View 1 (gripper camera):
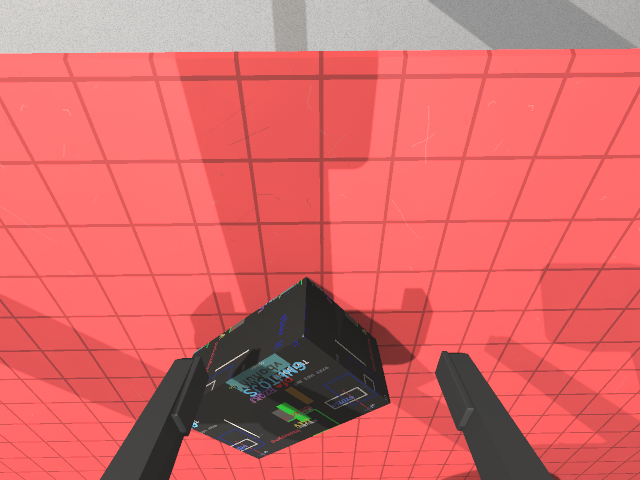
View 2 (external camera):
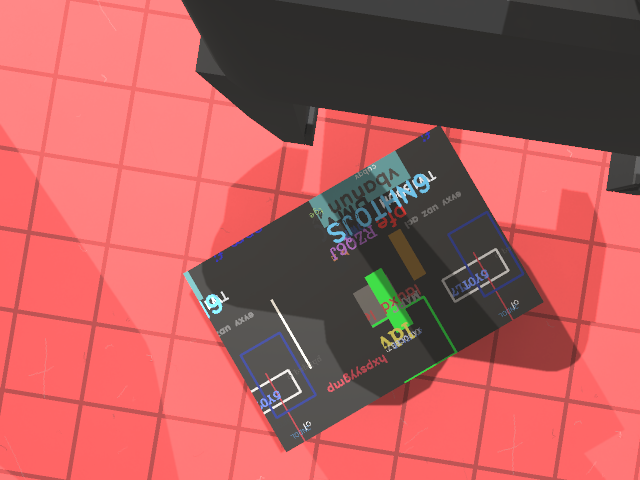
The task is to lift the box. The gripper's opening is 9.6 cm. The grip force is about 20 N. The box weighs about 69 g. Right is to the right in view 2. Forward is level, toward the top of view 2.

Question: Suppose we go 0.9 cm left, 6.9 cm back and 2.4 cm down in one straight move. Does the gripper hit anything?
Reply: Yes.
